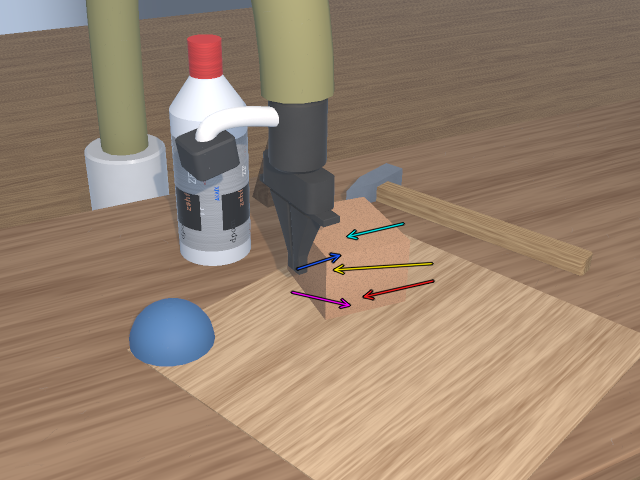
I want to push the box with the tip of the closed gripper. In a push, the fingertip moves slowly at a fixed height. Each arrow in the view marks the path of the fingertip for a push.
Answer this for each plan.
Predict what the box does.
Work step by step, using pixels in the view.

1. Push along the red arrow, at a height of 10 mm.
Center of mass: [345, 255]
Path: [433, 281] to [364, 296]
Looking along the push, its line passes 37 mm left of the center of mass.
Pushing on the left turns it clockwise.
Answer: It slides, and turns clockwise by about 30° (seen from above).
